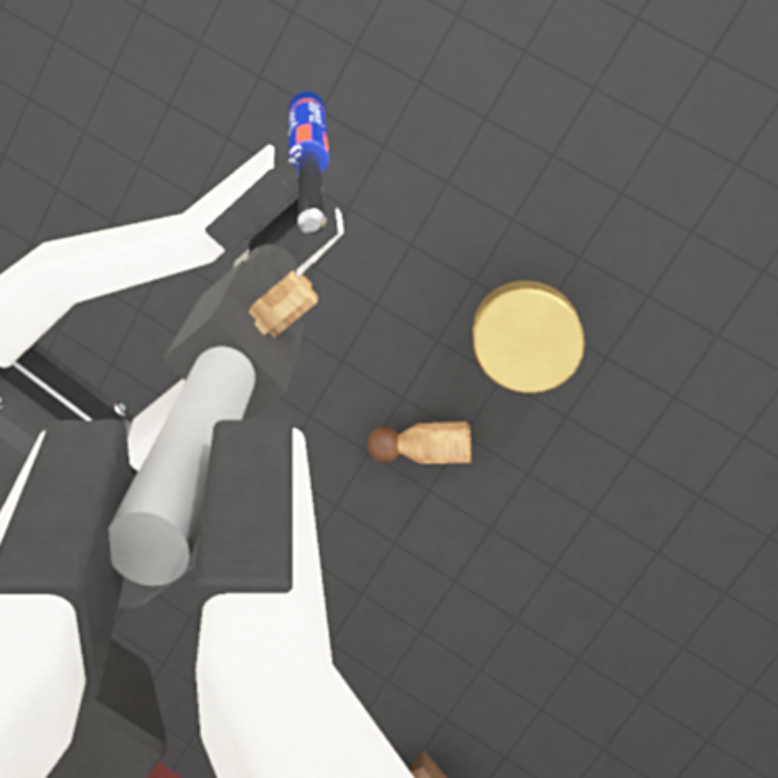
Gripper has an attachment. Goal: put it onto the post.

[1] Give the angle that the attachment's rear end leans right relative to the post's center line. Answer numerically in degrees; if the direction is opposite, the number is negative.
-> -8

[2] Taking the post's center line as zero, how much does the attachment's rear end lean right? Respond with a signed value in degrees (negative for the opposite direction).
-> -8

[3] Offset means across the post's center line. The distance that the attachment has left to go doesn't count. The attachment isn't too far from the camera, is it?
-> No, it isn't.

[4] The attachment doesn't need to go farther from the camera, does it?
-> Yes, it does.

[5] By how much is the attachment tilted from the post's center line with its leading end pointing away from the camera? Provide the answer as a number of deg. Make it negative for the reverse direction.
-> 7

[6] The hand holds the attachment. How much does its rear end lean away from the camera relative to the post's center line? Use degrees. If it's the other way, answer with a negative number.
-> -7

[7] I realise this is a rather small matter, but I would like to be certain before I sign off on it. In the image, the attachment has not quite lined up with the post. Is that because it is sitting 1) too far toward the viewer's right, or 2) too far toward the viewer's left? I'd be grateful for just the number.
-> 2

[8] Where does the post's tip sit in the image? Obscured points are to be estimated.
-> [311, 224]

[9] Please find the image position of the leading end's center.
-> [271, 269]

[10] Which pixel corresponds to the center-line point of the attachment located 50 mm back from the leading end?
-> [208, 410]

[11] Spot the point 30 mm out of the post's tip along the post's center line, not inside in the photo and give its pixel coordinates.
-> [315, 296]

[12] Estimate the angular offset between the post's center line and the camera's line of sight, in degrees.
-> 26°

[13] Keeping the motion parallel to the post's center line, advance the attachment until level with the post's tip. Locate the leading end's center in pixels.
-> [274, 213]

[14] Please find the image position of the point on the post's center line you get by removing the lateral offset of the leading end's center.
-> [314, 281]
